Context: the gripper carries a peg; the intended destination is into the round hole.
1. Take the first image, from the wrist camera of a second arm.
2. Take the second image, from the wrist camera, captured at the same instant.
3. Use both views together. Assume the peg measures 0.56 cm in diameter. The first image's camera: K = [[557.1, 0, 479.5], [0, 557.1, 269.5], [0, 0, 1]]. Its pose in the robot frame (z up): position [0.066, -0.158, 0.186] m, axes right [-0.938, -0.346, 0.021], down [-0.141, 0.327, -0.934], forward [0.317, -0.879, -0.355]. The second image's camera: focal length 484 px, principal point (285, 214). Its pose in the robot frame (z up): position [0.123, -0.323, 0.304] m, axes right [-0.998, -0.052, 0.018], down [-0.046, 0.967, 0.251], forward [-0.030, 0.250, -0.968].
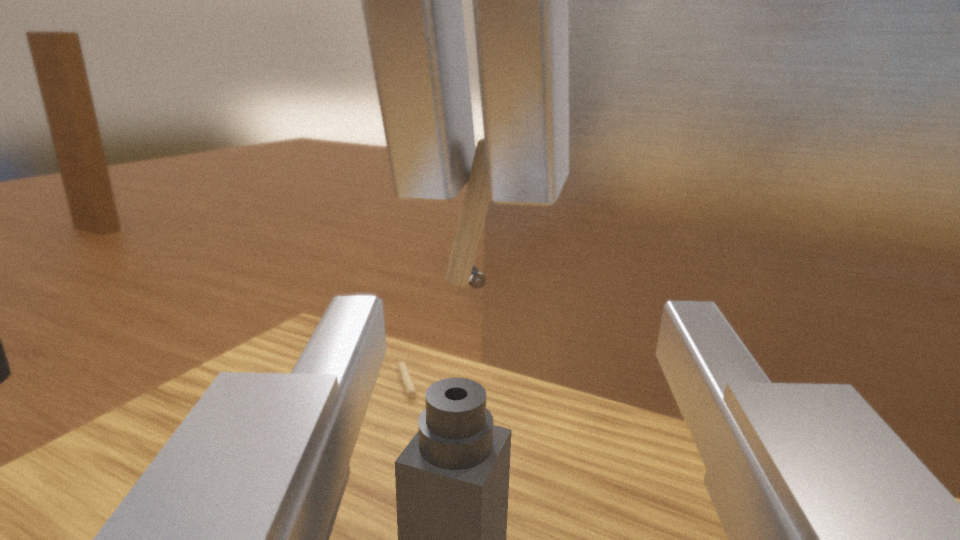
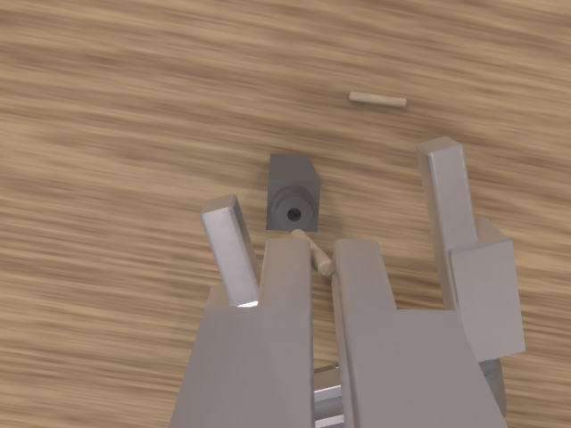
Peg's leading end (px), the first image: (456, 283)
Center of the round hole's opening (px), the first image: (456, 393)
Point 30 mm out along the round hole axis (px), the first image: (456, 286)
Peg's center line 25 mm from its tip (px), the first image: (480, 183)
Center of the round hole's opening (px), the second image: (294, 214)
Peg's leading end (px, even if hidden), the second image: (297, 235)
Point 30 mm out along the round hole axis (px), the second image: (297, 235)
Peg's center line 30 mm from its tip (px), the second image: (322, 264)
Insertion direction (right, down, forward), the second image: [-0.02, -0.25, 0.97]
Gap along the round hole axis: 31 mm
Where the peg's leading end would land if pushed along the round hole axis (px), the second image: (294, 214)
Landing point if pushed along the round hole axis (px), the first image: (455, 393)

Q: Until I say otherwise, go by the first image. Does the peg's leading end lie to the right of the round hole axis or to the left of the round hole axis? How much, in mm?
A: 0 mm

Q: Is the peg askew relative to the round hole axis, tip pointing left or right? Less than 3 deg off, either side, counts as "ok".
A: Left

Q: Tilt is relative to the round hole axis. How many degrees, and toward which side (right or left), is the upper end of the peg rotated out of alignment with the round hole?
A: 12.0° to the right

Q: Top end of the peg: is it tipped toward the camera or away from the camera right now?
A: toward

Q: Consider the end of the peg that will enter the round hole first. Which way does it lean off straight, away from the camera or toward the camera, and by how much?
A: Away from the camera, 4.4°

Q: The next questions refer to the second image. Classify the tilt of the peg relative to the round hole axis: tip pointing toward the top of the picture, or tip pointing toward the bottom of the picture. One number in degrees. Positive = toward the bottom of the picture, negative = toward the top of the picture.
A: -0.1

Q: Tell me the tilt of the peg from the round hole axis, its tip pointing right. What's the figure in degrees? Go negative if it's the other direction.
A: -12.8
